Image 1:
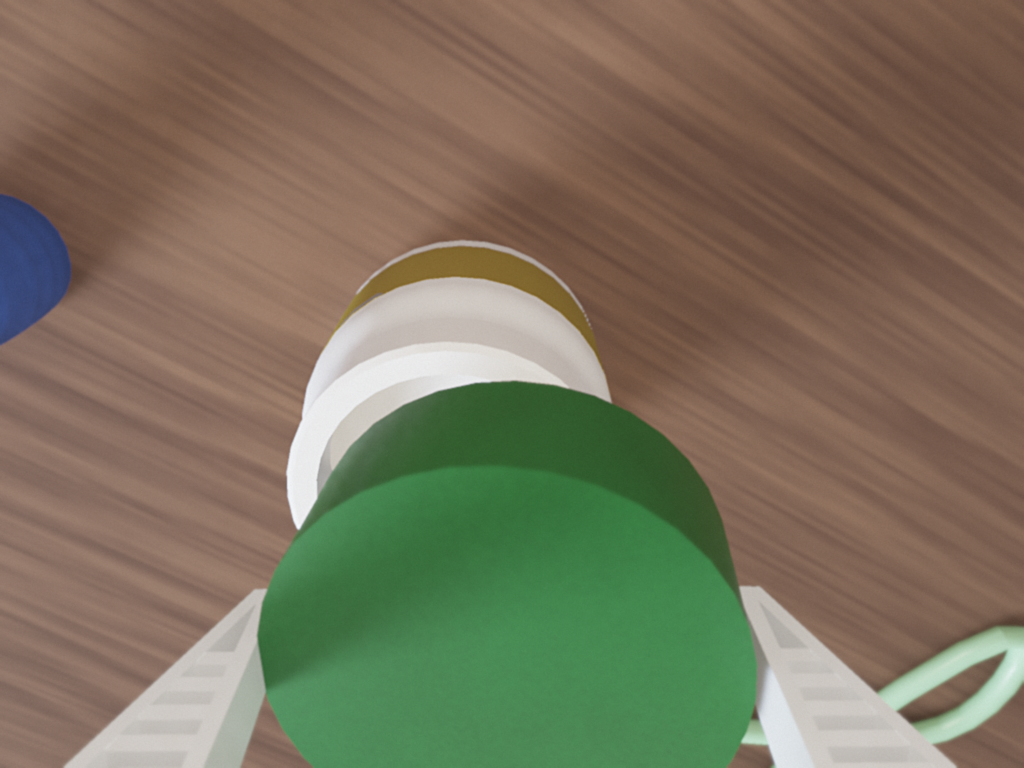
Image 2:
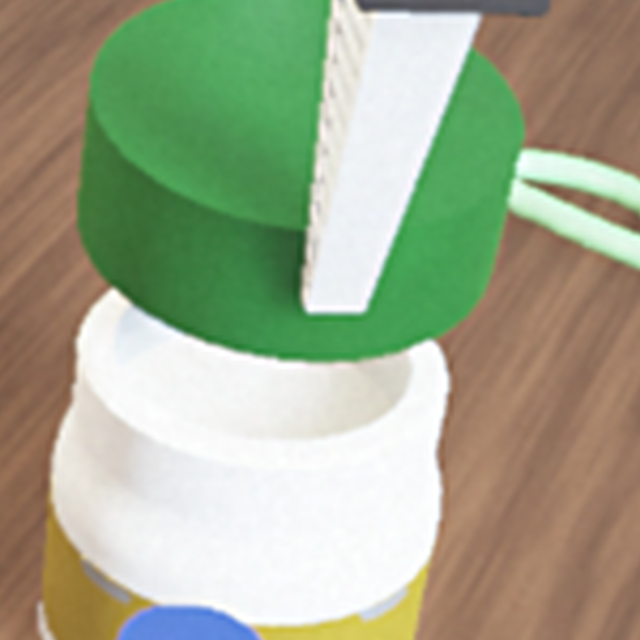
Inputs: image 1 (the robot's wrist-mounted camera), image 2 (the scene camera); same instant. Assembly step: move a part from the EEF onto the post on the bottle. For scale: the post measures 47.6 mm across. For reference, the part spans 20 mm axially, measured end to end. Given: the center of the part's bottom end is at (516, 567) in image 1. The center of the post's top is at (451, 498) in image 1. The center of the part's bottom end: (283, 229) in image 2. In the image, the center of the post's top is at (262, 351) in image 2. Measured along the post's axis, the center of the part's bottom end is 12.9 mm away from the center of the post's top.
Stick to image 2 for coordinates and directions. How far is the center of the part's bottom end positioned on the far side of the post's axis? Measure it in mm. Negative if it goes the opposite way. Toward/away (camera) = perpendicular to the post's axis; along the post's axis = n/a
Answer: 10
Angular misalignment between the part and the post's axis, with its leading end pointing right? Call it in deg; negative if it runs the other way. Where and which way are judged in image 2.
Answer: -2
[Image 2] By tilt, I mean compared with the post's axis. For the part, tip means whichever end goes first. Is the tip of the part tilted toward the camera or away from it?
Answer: away
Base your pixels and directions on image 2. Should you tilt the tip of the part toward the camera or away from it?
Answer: toward
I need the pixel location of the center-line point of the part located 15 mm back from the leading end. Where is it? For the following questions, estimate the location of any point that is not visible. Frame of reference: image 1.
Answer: (505, 648)
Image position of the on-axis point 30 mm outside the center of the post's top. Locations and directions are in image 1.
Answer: (435, 643)
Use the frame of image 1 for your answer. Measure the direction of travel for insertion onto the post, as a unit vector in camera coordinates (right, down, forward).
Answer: [-0.01, -0.41, 0.91]
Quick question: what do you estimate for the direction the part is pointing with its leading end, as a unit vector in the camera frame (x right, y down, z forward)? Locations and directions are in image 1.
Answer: [0.09, -0.41, 0.91]
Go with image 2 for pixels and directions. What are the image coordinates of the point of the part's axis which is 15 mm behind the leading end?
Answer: (300, 135)
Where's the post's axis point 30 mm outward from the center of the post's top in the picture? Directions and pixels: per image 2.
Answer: (291, 151)
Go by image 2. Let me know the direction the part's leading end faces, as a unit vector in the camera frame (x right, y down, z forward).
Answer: [-0.06, 0.77, 0.64]
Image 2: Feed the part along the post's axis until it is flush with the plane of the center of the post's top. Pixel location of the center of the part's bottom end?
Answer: (271, 312)
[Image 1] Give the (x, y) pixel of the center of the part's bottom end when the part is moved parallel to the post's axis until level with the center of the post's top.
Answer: (515, 513)
